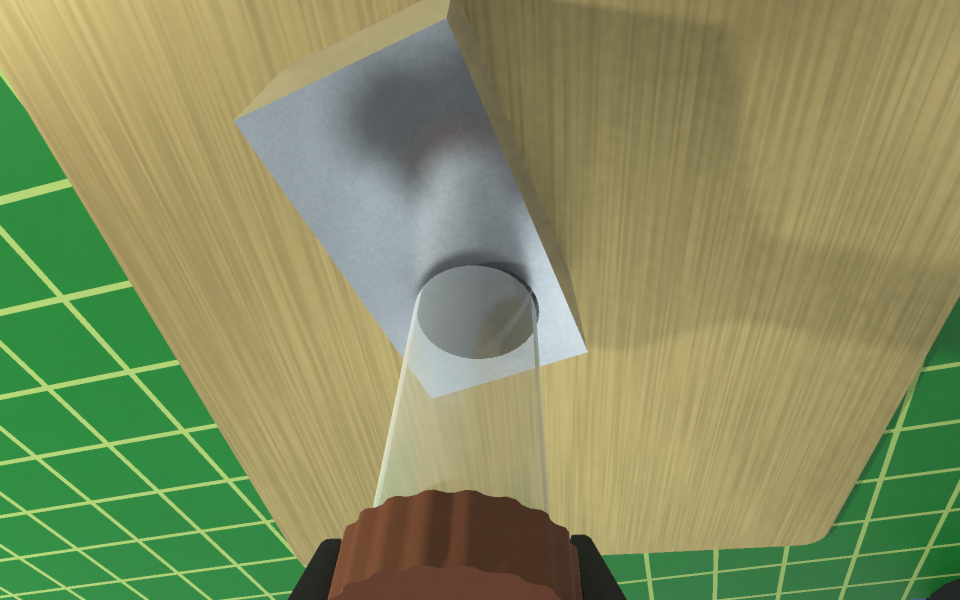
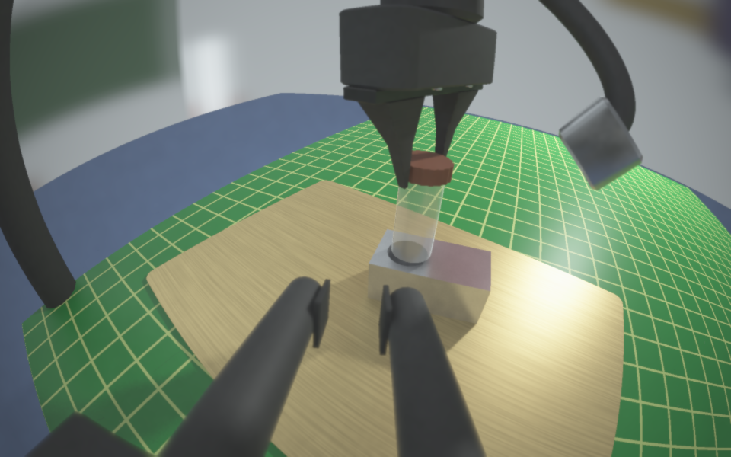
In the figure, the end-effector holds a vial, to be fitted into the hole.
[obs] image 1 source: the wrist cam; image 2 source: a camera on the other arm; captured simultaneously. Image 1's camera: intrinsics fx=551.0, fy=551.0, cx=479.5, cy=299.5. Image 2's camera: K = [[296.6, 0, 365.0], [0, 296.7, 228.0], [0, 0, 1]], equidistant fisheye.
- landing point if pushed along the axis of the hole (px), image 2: (410, 253)
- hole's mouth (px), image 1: (478, 314)
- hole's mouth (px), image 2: (407, 252)
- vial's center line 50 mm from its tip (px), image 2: (421, 185)
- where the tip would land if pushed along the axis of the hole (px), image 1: (475, 307)
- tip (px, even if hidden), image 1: (475, 313)
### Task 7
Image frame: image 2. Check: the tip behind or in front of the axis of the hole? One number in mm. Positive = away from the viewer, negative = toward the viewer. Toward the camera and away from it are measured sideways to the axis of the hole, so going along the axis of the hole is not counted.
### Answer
-0.6
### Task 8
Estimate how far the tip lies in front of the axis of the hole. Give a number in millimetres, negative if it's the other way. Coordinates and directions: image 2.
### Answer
0.6
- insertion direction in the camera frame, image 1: [0.00, -0.62, 0.79]
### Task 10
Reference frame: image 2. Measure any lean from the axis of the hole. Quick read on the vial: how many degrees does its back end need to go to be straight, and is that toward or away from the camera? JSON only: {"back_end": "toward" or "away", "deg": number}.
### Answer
{"back_end": "toward", "deg": 2}
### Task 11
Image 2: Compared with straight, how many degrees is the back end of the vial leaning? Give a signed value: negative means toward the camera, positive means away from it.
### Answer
+2°
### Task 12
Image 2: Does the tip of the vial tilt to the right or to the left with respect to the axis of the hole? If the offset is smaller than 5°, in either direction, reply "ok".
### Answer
ok
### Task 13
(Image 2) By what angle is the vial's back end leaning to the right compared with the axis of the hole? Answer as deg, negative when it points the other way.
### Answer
1
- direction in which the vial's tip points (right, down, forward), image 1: [0.03, -0.61, 0.79]
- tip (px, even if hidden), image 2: (411, 251)
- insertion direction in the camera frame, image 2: [-0.02, 0.83, 0.56]
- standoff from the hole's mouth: 2.0 mm
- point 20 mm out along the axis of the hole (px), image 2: (410, 229)
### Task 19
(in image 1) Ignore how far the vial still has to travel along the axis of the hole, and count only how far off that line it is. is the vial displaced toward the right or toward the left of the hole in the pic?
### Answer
toward the left
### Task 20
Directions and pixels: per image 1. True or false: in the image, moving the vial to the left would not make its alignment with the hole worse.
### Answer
False
